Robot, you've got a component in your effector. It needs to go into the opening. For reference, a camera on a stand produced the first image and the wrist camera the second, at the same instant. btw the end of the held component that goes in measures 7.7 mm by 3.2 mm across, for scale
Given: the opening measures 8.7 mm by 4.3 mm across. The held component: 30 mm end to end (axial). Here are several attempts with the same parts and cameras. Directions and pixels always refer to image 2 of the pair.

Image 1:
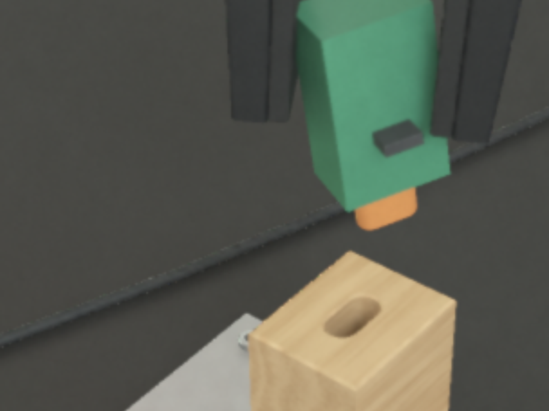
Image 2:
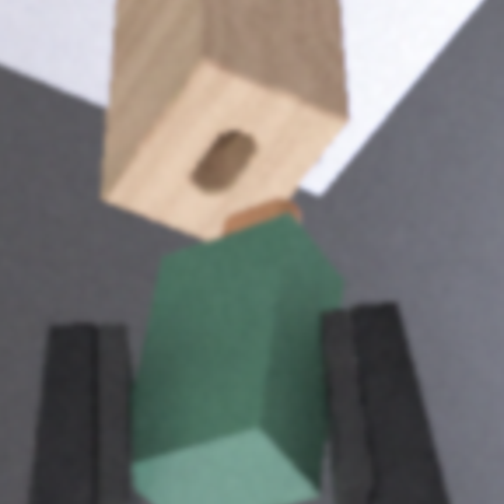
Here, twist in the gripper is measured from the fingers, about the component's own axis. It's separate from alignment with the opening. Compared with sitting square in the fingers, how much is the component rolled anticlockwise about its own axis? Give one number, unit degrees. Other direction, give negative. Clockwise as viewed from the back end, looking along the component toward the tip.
30
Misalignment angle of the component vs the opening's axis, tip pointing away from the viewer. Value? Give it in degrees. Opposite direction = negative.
0
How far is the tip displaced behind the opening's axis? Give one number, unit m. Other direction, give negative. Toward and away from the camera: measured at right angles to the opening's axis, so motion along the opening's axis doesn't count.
-0.0047
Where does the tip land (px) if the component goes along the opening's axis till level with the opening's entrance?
(258, 126)

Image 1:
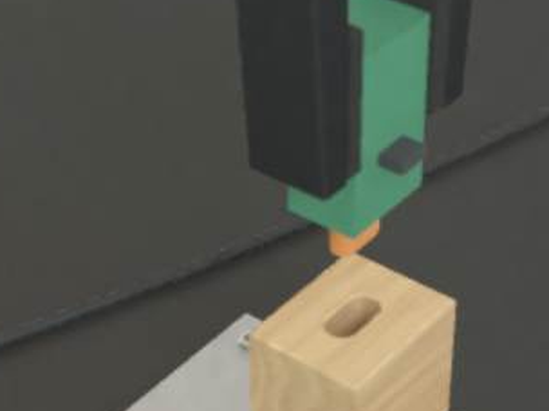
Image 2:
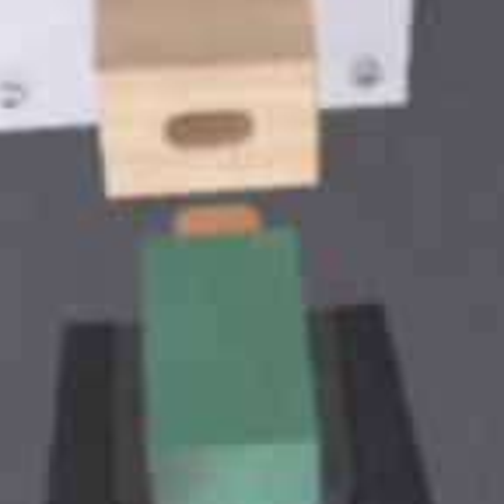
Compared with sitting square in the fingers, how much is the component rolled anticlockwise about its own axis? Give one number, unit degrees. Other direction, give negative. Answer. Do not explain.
0
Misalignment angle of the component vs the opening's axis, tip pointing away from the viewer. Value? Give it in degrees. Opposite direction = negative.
0
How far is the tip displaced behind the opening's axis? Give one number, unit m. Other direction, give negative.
0.0000
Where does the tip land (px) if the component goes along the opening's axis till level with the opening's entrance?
(210, 130)

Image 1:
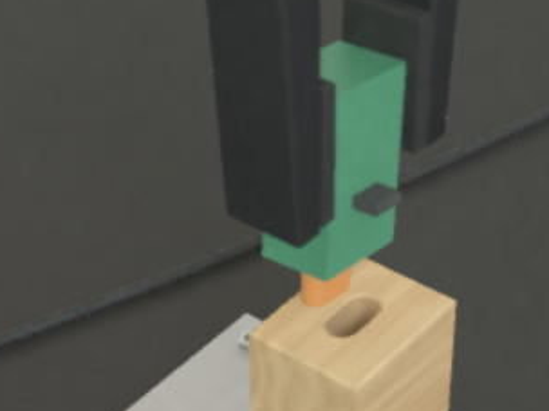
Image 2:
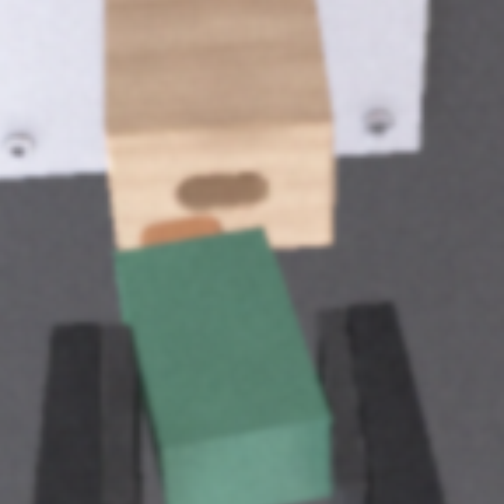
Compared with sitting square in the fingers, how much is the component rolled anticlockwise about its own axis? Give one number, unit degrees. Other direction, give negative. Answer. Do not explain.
0
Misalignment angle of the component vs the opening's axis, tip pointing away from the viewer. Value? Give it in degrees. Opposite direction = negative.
4
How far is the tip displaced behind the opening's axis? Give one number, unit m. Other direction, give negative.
-0.0010
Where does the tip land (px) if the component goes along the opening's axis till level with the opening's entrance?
(177, 187)

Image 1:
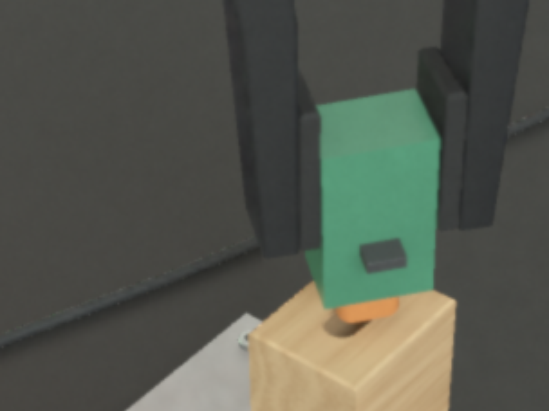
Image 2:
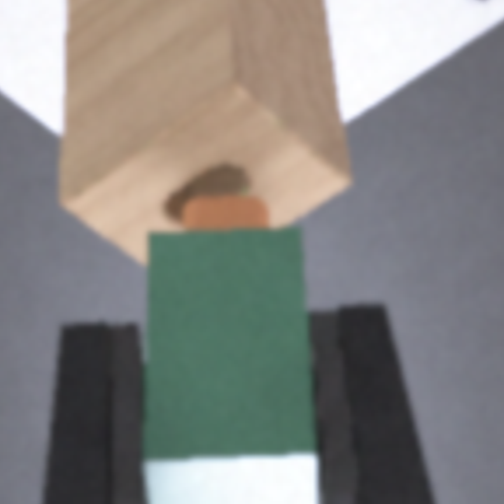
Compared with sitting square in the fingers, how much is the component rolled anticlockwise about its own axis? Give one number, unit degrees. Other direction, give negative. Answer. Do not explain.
0
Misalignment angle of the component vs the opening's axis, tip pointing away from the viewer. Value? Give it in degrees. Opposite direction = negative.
-4
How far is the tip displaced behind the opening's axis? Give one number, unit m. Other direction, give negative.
0.0007
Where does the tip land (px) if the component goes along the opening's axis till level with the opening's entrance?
(225, 200)

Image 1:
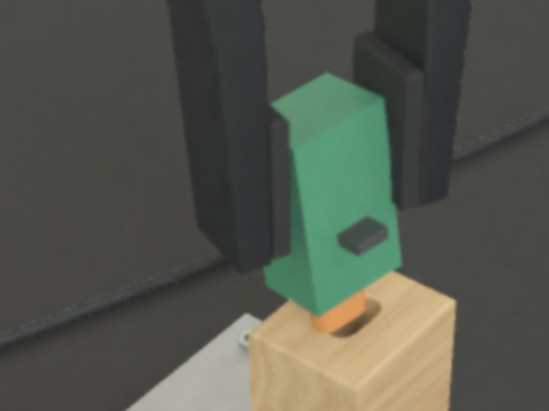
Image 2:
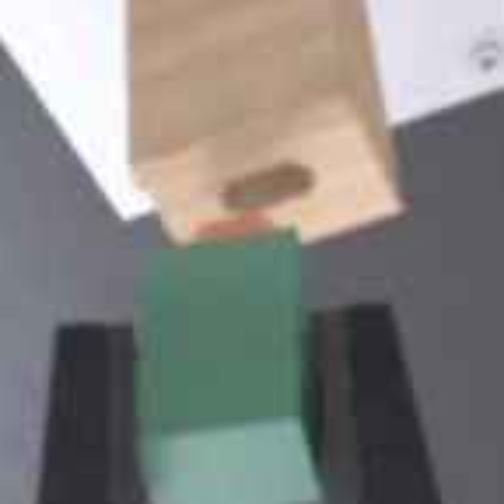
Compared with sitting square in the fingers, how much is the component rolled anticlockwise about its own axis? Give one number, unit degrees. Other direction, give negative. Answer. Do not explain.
10
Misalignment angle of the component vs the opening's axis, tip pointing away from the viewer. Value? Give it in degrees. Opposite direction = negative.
6
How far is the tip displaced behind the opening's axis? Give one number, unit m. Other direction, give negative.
0.0021
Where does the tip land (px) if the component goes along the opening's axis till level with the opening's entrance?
(233, 210)

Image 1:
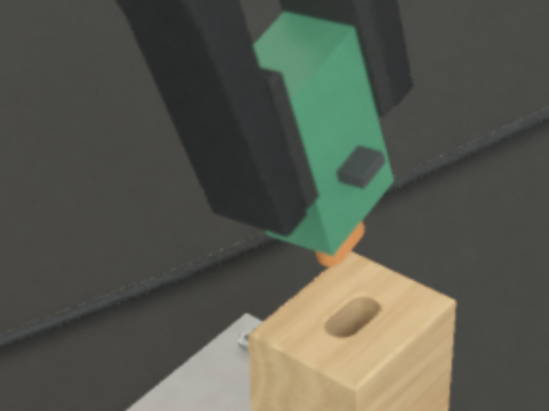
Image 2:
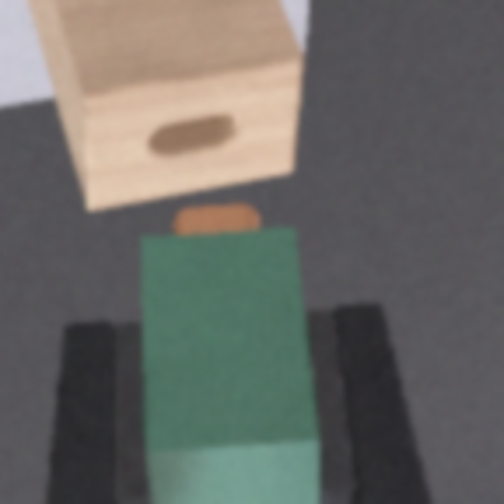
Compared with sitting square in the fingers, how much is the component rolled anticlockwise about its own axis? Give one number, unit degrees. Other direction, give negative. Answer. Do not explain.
0
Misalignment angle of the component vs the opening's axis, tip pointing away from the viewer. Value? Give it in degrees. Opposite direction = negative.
9
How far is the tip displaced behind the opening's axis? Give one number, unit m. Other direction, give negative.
-0.0013
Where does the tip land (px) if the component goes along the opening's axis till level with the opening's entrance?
(185, 130)
